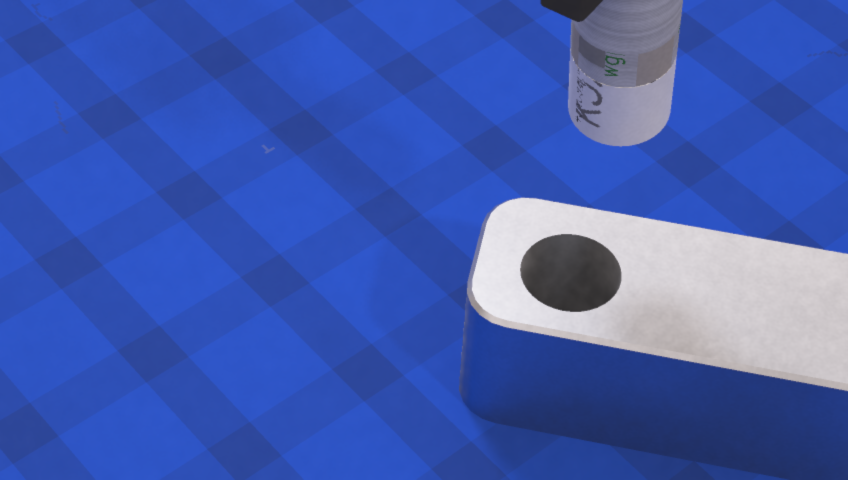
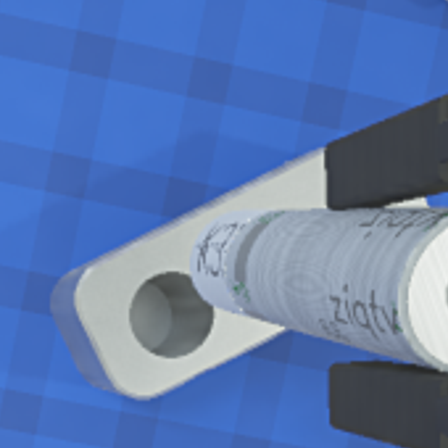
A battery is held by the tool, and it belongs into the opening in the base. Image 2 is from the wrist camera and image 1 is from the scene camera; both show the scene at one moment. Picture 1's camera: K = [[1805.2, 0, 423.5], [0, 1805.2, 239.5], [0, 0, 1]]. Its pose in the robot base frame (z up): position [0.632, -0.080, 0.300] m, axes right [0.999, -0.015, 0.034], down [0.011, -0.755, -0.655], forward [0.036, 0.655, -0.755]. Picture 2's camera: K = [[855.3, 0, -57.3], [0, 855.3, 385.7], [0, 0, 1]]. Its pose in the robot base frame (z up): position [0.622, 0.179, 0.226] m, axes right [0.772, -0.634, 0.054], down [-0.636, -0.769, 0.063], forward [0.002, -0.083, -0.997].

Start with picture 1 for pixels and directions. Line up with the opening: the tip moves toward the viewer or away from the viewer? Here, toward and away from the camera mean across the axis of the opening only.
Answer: Toward
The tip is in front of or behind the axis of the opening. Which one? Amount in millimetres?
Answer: Behind, 7.9 mm
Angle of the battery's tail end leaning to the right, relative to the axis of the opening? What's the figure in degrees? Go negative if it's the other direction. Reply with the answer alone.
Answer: -3
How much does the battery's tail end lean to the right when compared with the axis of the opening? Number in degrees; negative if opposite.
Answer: -3
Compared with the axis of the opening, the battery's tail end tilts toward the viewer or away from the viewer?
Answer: Toward
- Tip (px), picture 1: (619, 107)
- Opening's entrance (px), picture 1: (570, 272)
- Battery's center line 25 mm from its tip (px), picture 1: (626, 13)
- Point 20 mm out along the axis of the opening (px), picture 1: (581, 202)
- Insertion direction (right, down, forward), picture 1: [-0.03, 0.66, 0.75]
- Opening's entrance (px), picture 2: (171, 315)
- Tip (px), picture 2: (238, 261)
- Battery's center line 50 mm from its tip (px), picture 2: (400, 282)
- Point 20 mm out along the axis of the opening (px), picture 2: (203, 313)
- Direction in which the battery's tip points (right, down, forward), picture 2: [-0.06, -0.19, 0.98]
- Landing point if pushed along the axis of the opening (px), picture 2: (171, 275)
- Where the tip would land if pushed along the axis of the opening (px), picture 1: (596, 245)
